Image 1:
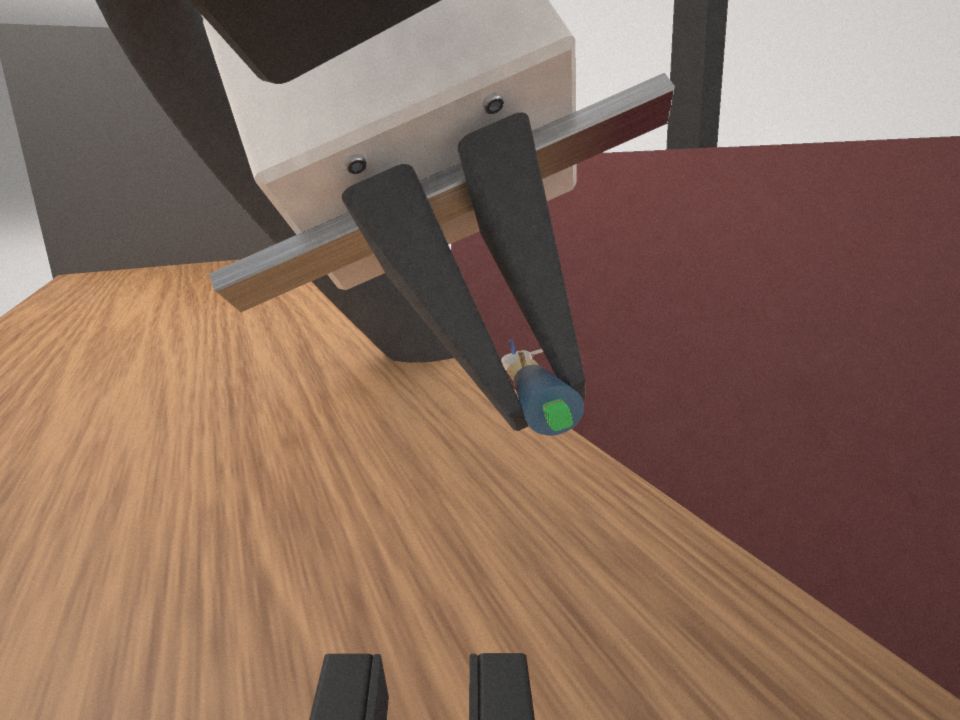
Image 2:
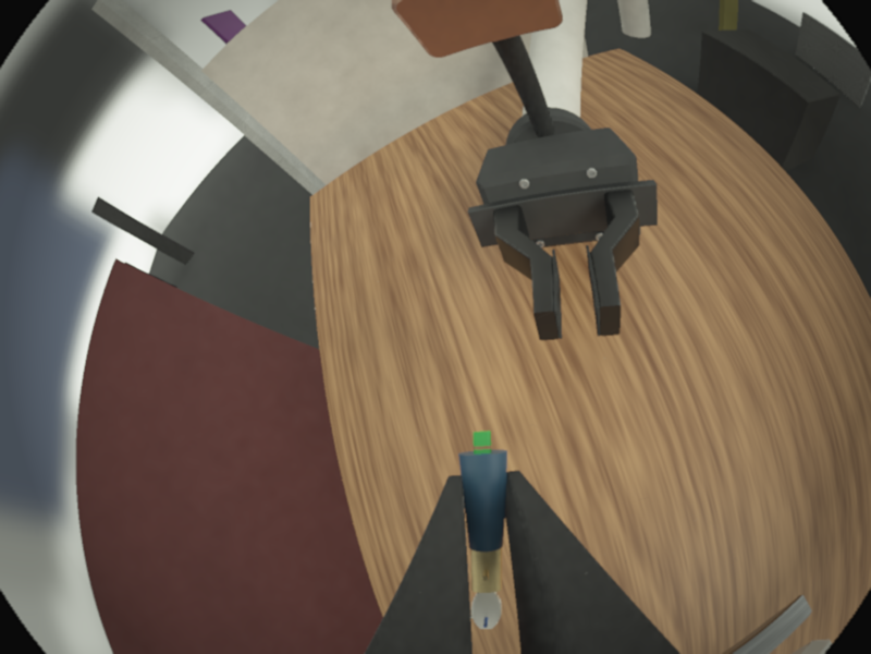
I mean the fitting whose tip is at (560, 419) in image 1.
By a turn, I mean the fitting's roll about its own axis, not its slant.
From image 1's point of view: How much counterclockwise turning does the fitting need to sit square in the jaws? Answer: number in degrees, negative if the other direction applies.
+8

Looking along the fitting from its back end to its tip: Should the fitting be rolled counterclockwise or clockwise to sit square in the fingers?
clockwise

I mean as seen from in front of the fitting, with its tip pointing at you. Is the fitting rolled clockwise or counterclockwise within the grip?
clockwise

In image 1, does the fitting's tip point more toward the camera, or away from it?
toward
